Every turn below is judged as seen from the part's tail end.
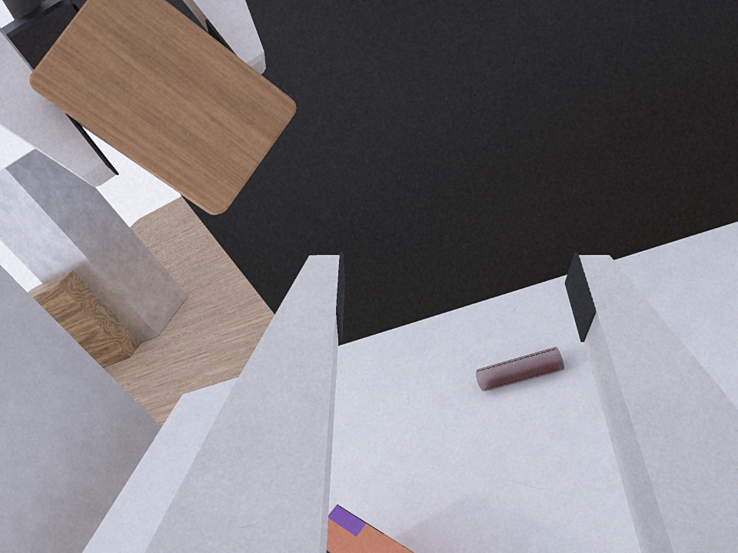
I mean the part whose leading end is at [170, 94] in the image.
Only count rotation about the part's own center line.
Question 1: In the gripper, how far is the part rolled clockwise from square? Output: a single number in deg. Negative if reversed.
+18.0
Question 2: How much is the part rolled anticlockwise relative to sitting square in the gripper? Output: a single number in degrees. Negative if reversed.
-18.0
